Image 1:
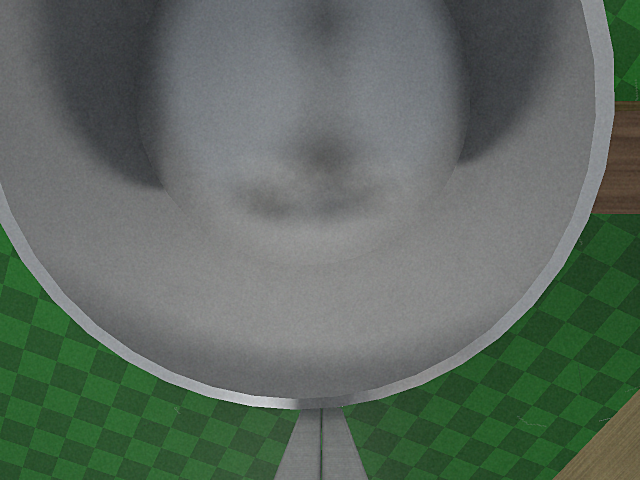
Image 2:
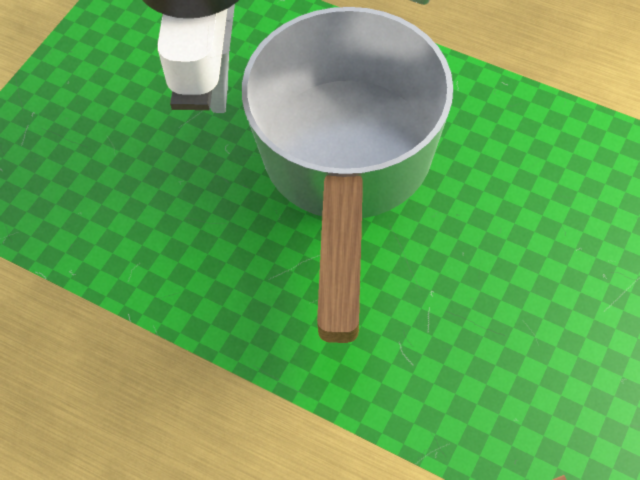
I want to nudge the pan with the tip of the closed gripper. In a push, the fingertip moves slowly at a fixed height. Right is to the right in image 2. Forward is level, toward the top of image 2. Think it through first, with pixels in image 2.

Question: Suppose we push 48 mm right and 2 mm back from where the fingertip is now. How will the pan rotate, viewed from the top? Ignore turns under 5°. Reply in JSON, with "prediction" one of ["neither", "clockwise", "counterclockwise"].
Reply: Center of mass: (347, 131)
Path: (219, 106) to (297, 107)
Looking along the push, its line passes 1 mm right of the center of mass.
That leaves almost no lever to turn it.
Answer: {"prediction": "neither"}
